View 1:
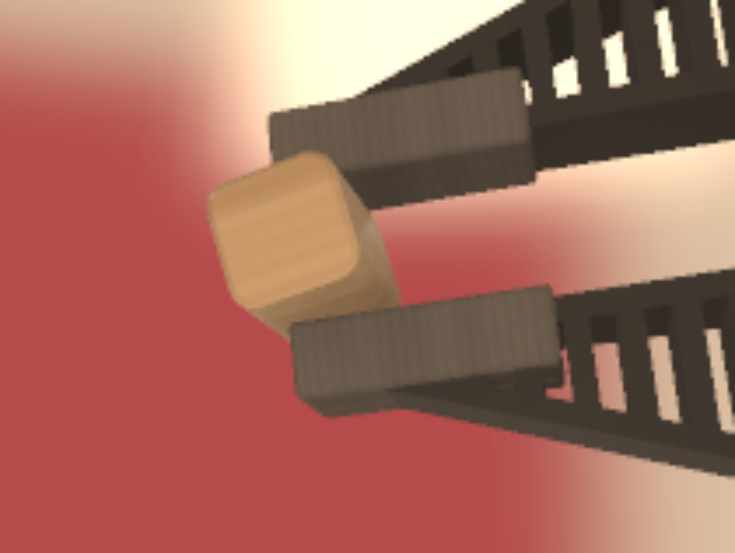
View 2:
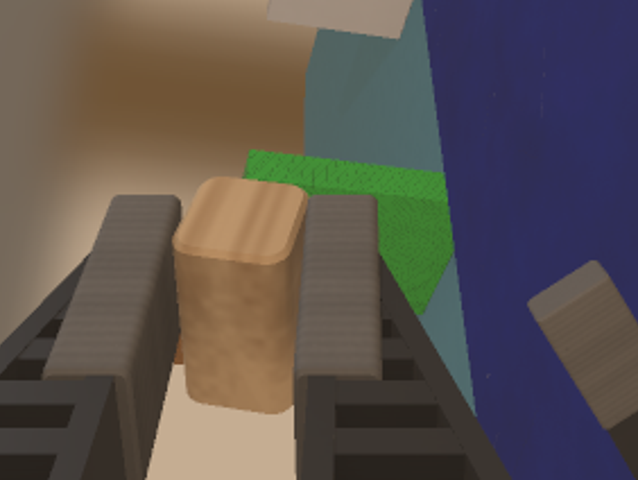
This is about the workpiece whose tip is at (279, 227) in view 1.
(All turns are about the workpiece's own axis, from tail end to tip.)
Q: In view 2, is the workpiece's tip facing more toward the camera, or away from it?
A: away
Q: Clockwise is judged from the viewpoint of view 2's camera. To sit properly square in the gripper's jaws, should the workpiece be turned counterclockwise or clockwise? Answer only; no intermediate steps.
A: counterclockwise
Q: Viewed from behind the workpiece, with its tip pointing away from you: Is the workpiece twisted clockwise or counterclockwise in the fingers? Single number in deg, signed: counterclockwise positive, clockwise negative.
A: -10
